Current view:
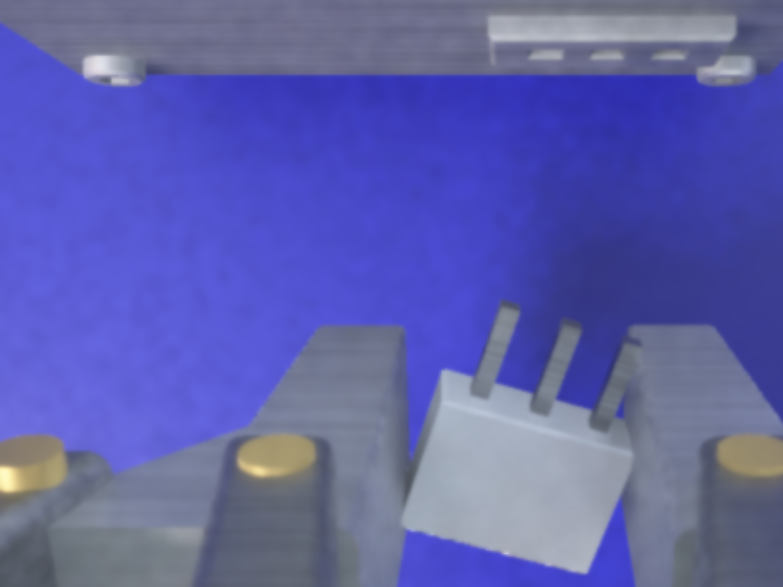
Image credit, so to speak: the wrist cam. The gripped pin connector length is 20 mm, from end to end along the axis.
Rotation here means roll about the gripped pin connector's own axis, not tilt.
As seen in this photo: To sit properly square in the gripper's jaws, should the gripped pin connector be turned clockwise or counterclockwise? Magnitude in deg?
2.5° clockwise
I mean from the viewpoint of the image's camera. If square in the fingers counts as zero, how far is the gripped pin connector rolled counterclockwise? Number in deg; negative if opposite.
2.5
